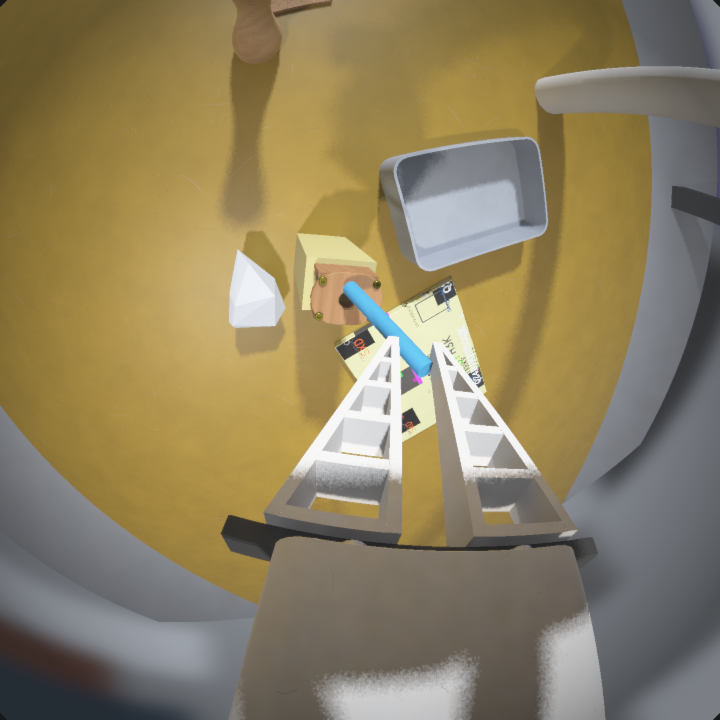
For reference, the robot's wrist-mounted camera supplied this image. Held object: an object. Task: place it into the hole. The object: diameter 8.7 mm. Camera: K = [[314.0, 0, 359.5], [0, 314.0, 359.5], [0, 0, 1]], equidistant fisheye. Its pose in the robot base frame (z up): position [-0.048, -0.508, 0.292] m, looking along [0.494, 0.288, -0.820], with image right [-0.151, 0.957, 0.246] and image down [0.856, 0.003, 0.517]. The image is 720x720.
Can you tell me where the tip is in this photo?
(349,288)
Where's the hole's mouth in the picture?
(347,300)
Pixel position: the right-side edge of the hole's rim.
(356,299)
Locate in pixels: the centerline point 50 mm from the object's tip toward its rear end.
(402,344)
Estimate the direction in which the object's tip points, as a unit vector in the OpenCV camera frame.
[-0.50, -0.65, 0.57]
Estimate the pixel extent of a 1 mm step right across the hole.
1.7
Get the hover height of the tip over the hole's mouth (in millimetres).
3.1 mm
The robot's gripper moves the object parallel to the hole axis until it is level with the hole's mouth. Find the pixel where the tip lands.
(348,286)
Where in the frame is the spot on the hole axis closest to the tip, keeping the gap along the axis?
(348,302)
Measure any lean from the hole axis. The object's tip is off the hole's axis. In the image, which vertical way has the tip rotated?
Up
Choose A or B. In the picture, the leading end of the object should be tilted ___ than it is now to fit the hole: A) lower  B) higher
A
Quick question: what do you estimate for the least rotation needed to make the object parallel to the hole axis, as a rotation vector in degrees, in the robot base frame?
[18, -12, 0]
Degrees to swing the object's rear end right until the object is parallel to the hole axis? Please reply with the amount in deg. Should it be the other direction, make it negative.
-16
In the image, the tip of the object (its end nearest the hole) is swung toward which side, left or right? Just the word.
left
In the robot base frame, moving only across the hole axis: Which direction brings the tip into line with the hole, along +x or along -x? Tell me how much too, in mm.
+x, 8.7 mm
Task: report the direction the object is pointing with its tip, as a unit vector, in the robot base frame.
[-0.20, -0.31, -0.93]
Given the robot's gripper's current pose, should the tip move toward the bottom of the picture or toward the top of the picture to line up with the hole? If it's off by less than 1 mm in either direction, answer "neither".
Down
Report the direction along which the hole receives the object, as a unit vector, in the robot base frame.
[0.00, 0.00, -1.00]
